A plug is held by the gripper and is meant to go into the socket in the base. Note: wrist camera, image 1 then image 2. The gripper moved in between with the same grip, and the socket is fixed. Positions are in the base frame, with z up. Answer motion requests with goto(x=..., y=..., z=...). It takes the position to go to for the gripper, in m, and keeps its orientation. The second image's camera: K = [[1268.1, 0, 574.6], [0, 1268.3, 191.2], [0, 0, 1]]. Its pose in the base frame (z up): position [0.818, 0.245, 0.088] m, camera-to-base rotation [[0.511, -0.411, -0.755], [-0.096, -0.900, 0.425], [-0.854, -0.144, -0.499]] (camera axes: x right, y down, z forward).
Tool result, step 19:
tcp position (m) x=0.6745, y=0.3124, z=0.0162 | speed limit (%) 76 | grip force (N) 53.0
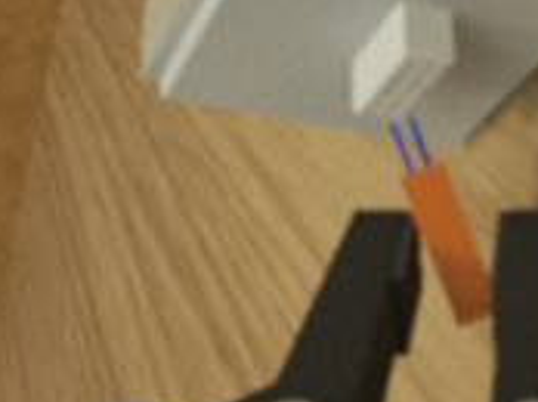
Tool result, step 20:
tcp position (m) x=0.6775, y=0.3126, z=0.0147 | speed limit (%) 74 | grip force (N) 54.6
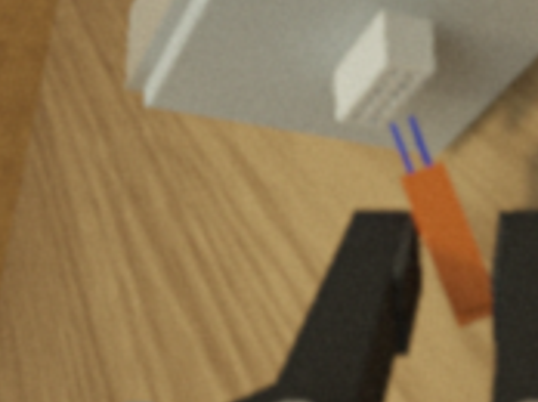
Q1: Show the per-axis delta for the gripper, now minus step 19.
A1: x=0.0030, y=0.0002, z=-0.0015
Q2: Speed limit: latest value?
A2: 74%
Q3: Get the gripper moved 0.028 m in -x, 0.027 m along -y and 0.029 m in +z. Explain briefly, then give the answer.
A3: Now at x=0.6775, y=0.3126, z=0.0147
Move by x=-0.0280, y=-0.0270, z=0.0290
x: 0.6775 - 0.0280 = 0.6495
y: 0.3126 - 0.0270 = 0.2856
z: 0.0147 + 0.0290 = 0.0437
Answer: goto(x=0.6495, y=0.2856, z=0.0437)
